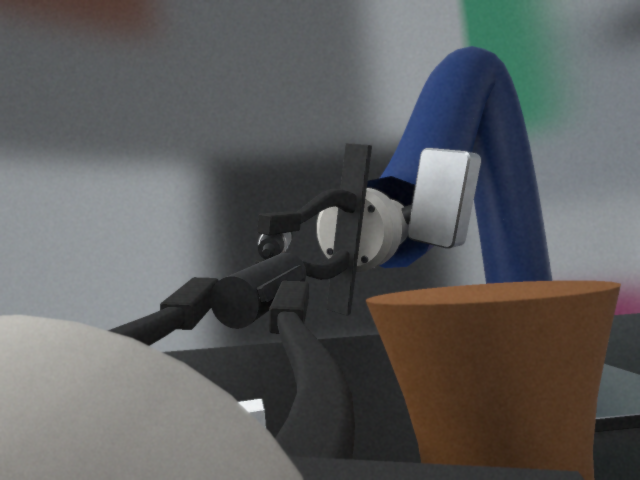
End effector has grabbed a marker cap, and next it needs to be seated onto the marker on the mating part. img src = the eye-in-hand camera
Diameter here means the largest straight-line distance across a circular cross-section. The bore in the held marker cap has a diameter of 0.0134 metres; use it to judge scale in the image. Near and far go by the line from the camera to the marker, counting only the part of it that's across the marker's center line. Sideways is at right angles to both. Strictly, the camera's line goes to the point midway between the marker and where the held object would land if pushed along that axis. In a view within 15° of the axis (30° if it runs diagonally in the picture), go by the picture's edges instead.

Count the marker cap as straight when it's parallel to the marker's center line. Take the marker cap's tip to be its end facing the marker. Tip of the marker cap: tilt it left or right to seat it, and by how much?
Left by 14°

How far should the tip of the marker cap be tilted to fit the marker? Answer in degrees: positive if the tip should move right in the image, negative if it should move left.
-14°

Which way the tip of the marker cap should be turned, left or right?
It should be turned to the left.

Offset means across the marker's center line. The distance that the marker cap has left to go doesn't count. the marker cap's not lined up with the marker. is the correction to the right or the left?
to the left

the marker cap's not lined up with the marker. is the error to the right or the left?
to the right

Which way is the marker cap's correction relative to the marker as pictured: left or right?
Left
